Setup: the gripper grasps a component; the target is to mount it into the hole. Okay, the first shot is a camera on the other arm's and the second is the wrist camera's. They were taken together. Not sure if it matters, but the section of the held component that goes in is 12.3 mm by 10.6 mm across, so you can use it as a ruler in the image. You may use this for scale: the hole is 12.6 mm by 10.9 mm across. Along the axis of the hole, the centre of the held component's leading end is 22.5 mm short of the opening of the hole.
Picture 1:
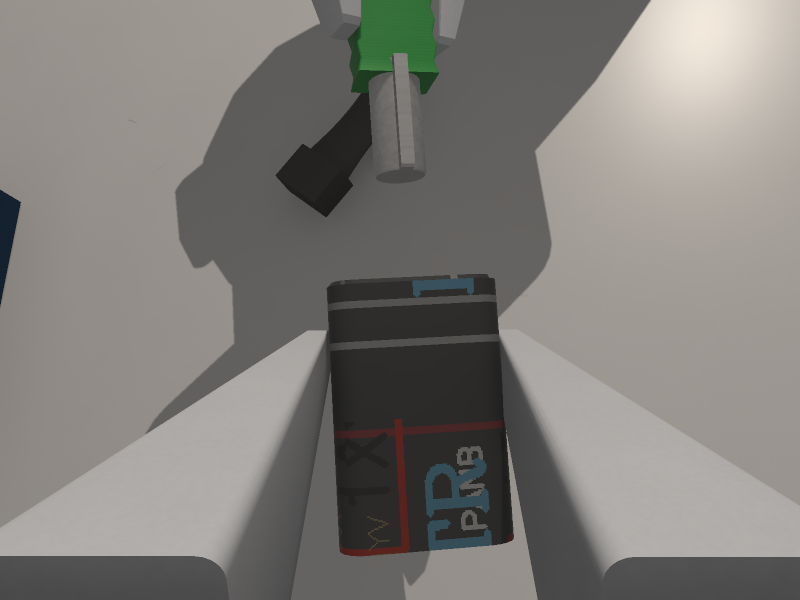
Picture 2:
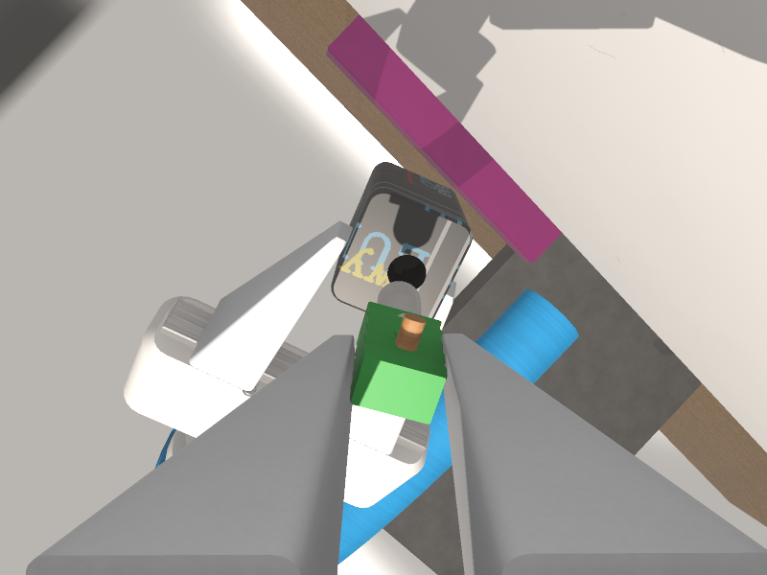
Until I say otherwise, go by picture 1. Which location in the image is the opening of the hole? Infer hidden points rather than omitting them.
(418, 286)

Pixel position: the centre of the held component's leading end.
(400, 176)

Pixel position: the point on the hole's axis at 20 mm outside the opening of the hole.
(412, 189)

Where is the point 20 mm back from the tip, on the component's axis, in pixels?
(393, 82)

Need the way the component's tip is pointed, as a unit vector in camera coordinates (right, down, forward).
[0.07, 0.99, -0.10]

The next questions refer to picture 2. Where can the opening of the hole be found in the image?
(406, 273)

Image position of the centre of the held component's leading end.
(398, 300)

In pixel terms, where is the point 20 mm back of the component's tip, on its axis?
(398, 333)

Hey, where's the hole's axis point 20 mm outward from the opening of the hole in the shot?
(408, 299)

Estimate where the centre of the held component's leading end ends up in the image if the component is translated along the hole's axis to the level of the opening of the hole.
(398, 271)

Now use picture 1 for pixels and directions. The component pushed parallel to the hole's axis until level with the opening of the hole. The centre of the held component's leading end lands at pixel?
(407, 286)

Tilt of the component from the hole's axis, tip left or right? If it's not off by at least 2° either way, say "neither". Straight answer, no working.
neither

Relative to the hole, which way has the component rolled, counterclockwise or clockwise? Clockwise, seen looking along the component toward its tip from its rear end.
counterclockwise

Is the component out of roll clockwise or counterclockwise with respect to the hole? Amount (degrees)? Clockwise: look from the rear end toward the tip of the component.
8° counterclockwise

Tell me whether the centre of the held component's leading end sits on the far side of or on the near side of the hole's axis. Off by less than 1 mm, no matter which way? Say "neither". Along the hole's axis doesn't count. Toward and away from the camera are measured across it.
neither

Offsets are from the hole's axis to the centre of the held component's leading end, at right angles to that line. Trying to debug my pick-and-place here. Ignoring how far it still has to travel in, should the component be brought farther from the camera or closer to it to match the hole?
Farther
